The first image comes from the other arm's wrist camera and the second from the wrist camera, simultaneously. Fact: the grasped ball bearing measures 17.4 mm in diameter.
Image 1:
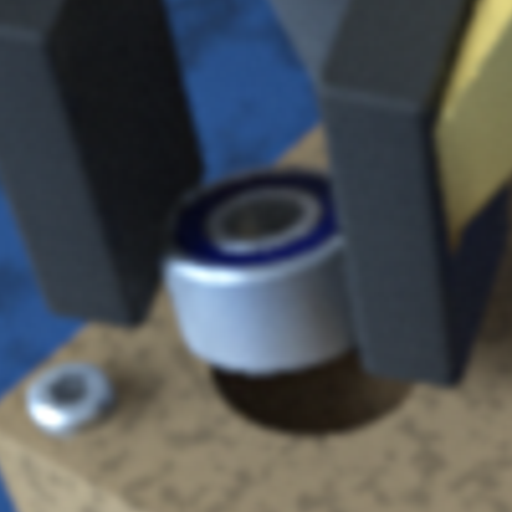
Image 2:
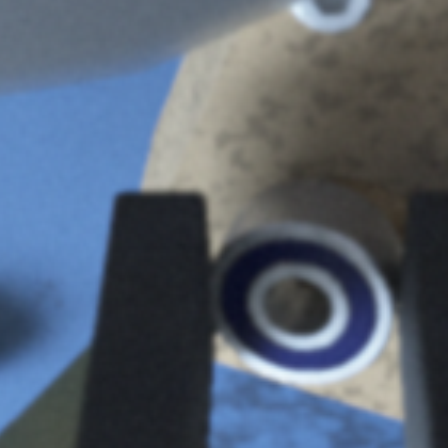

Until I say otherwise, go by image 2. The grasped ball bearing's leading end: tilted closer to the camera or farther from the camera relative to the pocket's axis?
Farther
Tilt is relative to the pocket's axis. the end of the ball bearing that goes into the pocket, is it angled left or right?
right
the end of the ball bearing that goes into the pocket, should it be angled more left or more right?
left
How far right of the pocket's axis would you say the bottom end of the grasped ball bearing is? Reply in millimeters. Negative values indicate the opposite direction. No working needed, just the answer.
-2.6
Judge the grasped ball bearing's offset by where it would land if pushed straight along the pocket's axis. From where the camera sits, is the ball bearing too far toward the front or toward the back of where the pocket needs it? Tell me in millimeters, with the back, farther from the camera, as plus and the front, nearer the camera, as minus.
-1.4 mm
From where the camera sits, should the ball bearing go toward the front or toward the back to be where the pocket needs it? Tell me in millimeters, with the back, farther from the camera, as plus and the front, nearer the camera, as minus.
+1.4 mm
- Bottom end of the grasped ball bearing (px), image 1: (289, 310)
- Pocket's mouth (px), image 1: (320, 355)
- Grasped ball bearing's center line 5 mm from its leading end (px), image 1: (273, 256)
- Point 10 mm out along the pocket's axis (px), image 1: (299, 263)
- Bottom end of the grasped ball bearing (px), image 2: (314, 259)
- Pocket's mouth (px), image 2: (341, 250)
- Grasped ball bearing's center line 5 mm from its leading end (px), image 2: (305, 287)
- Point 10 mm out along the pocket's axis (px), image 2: (338, 323)
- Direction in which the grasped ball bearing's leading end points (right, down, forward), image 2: [0.18, -0.56, 0.81]
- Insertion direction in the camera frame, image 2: [0.05, -0.72, 0.70]
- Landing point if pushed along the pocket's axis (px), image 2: (316, 238)
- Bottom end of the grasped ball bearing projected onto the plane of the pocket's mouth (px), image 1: (295, 338)
